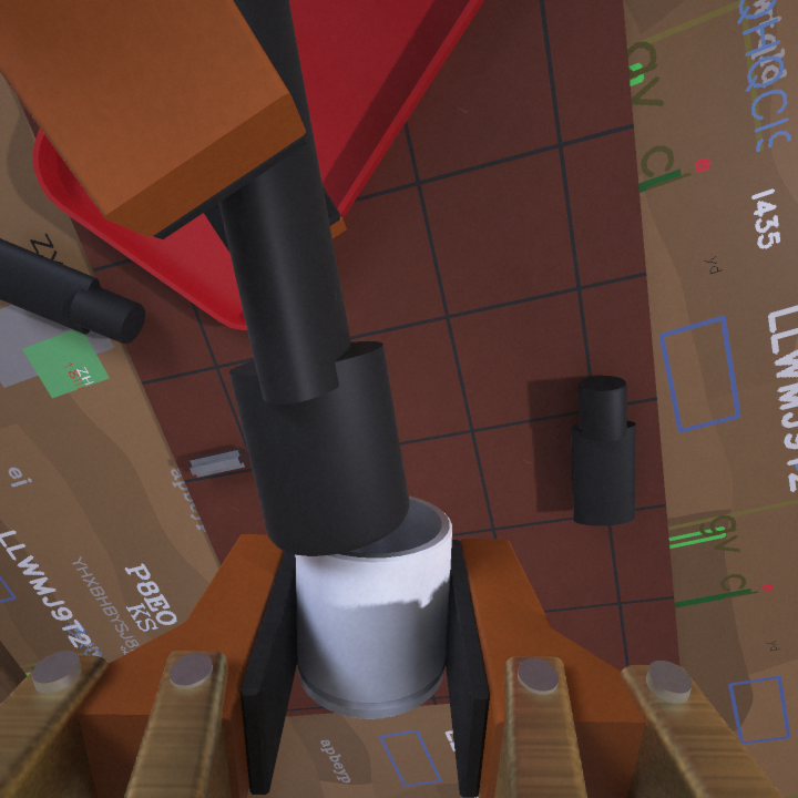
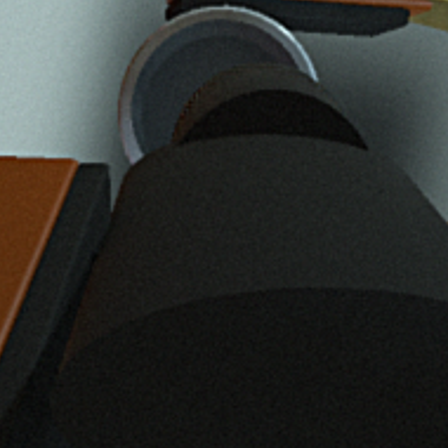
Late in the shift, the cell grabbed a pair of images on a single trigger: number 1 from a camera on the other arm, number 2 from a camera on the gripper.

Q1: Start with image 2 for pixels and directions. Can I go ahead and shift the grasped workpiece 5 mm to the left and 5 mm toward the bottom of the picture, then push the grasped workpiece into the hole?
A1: No. That move goes the wrong way. Swing the grasped workpiece's rear end 11 degrees toward the top of the picture, pivoting on its tip. Move the grasped workpiece 5 mm to the left and 5 mm toward the top of the picture. Then guide it straight in.
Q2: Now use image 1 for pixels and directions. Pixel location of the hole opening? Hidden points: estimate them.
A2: [374, 520]
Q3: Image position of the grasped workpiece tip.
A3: [340, 519]
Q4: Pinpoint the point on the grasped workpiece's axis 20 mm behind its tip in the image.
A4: [313, 387]
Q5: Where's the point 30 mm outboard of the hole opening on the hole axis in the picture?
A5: [377, 326]
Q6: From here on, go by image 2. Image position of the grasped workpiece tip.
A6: [259, 149]
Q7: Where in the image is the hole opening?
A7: [220, 106]
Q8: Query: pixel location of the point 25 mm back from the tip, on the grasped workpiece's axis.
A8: [272, 199]
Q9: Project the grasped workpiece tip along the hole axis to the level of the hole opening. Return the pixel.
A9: [259, 149]
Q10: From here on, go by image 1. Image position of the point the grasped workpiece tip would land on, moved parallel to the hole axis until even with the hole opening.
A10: [340, 534]
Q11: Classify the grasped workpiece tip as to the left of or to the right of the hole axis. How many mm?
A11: Left, 5 mm
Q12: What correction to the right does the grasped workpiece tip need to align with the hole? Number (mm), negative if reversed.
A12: 5
